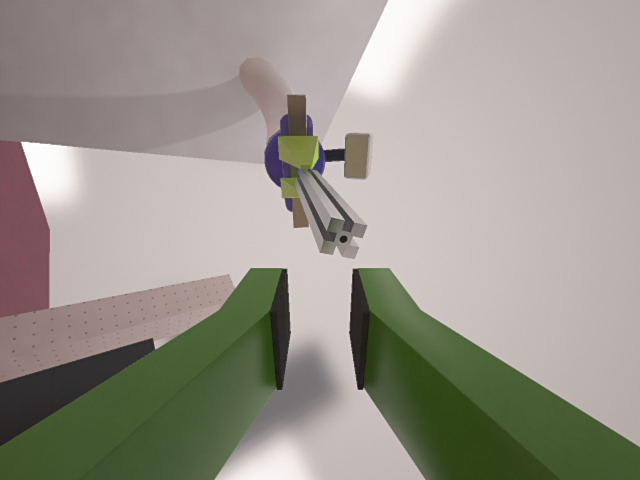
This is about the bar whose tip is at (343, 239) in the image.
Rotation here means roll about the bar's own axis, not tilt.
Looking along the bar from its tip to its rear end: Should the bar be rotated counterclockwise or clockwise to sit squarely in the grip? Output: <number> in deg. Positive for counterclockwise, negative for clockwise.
+16.6
